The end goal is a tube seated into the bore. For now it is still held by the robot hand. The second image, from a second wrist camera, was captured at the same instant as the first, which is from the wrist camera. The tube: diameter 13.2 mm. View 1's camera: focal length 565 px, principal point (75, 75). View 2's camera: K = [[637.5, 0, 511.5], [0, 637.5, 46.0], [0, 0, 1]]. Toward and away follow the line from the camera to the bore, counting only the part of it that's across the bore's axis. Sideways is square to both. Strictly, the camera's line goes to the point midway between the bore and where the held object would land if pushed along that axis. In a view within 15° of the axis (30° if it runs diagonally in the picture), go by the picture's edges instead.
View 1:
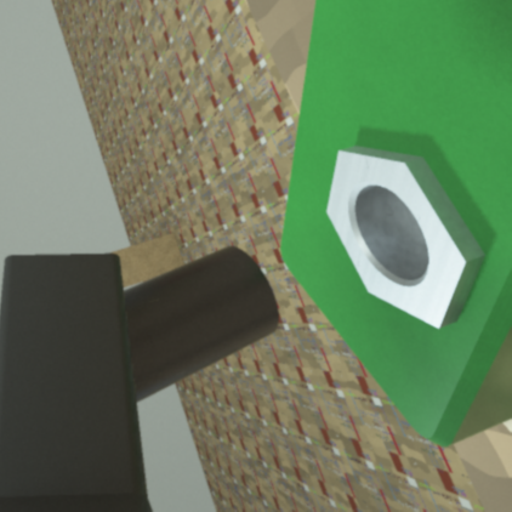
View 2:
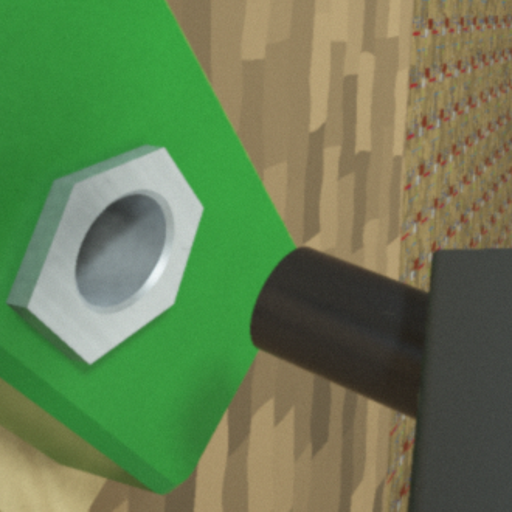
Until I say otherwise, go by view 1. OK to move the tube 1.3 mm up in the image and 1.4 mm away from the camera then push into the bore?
No. Swing the tube's rear end 5 degrees up in the image and 7 degrees away from the camera, pivoting on its tip. Then make that move, and push it straight in.
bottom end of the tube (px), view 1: (247, 289)
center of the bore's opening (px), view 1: (385, 233)
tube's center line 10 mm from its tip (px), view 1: (190, 315)
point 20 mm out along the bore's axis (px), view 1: (275, 269)
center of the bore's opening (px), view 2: (129, 250)
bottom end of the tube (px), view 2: (286, 297)
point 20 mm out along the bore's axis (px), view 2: (252, 274)
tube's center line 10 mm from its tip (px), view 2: (352, 324)
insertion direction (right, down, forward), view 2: [-0.97, -0.08, 0.24]
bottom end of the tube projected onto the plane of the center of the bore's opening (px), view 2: (121, 263)
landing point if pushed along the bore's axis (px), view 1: (394, 239)
